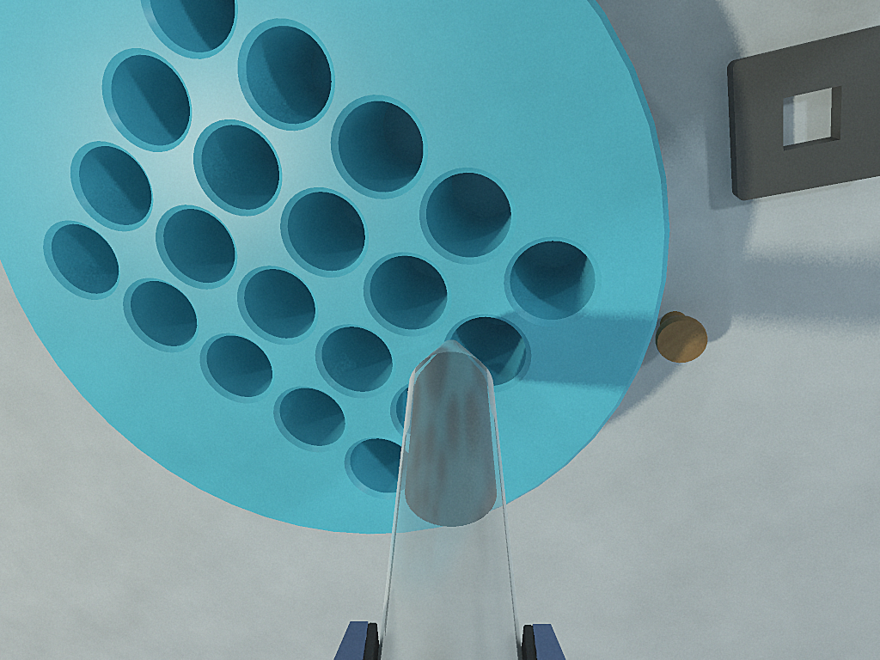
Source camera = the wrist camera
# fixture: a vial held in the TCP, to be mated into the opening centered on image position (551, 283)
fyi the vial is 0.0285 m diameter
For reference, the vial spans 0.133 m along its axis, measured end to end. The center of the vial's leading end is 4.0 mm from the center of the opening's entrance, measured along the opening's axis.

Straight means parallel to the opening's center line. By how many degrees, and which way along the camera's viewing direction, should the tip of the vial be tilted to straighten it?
3° away from the camera
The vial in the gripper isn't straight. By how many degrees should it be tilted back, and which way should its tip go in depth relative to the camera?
3°, tip away from the camera
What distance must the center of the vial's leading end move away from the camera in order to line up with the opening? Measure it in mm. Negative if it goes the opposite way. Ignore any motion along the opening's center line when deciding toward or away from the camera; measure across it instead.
-31.3
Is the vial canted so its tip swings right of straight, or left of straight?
Left
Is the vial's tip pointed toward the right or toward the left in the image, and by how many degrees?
Toward the left, 10°
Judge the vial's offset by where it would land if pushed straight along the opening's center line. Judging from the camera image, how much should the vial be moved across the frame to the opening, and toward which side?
30.8 mm toward the right
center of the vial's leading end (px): [451, 347]
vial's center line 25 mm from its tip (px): [451, 386]
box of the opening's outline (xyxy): [509, 242, 595, 322]
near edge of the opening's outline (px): [561, 243]
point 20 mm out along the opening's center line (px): [551, 305]
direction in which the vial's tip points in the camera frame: [0.02, -0.50, 0.87]
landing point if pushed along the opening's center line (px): [452, 343]
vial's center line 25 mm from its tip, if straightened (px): [439, 381]
